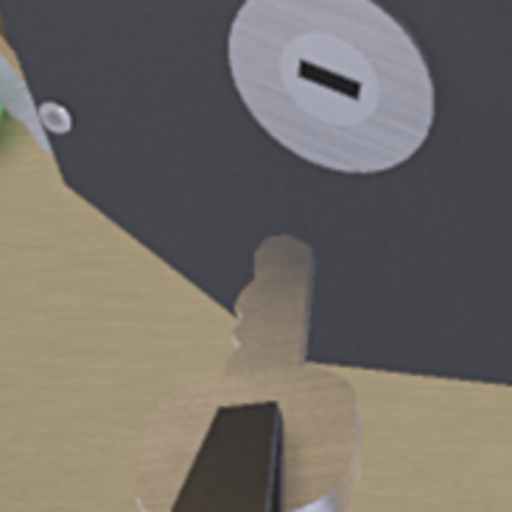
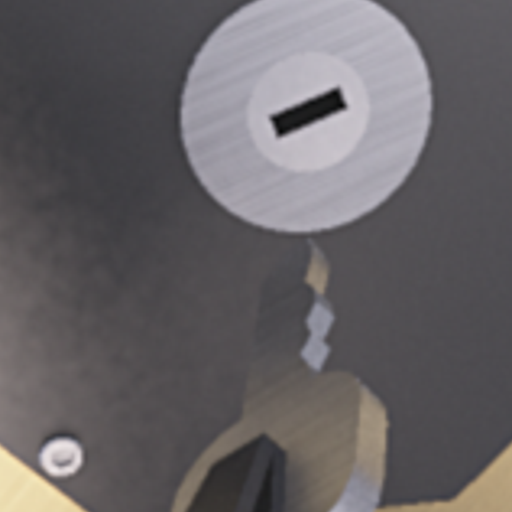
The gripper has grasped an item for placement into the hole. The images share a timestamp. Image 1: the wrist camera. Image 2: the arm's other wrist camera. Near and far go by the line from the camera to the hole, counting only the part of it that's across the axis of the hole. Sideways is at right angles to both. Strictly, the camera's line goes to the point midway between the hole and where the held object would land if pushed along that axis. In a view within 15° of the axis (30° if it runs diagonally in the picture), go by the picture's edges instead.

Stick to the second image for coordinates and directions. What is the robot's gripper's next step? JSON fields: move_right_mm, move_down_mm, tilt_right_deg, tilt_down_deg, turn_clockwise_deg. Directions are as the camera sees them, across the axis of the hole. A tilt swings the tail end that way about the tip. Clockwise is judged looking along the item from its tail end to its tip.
{"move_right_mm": 8.0, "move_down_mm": -3.3, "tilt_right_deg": 17, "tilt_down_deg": -13, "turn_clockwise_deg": 20}
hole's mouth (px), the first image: (329, 79)
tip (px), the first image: (279, 244)
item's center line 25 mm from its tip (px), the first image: (261, 382)
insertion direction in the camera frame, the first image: [0.36, -0.59, 0.72]
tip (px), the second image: (304, 251)
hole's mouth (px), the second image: (308, 112)
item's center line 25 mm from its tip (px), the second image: (284, 413)
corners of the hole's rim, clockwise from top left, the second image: (267, 116), (339, 84), (349, 108), (277, 139)
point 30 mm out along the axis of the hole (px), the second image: (373, 202)
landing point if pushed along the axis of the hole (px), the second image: (242, 146)
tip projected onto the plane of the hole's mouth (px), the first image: (389, 99)
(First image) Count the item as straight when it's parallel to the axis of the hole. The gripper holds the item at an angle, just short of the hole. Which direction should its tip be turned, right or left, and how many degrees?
Right, 17 degrees
